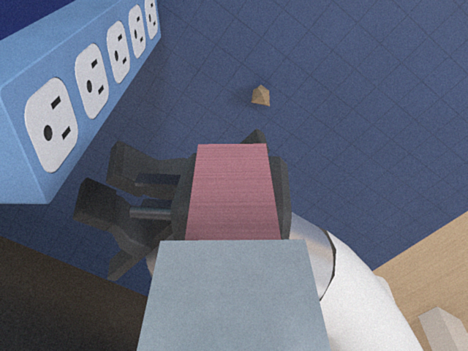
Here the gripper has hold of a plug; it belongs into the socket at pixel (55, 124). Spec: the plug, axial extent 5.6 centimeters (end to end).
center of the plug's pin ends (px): (135, 201)
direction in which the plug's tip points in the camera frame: [-1.00, -0.05, 0.05]
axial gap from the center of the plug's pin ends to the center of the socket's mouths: 0.028 m
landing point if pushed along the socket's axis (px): (61, 200)
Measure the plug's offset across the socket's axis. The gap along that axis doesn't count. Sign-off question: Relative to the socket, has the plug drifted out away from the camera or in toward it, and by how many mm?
Out away from the camera, 4 mm
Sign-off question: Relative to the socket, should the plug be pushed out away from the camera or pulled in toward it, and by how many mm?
In toward the camera, 4 mm
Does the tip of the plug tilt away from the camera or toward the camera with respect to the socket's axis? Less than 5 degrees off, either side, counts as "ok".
ok
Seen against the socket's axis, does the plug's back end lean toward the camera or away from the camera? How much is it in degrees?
toward, 1 degree
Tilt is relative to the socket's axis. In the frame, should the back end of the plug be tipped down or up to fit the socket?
up
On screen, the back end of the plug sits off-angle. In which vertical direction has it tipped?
Down
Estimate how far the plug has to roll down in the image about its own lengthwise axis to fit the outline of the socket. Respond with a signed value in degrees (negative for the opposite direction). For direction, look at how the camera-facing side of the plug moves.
+1
